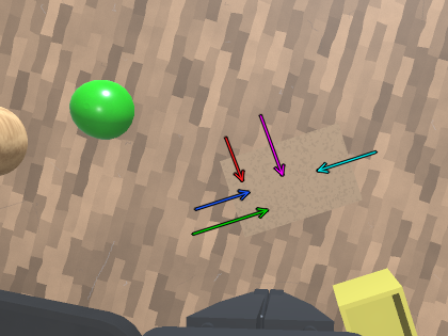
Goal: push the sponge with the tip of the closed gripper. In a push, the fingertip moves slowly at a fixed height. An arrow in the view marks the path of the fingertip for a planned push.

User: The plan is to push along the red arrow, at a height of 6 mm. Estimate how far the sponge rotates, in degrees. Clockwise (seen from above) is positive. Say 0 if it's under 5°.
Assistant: -25
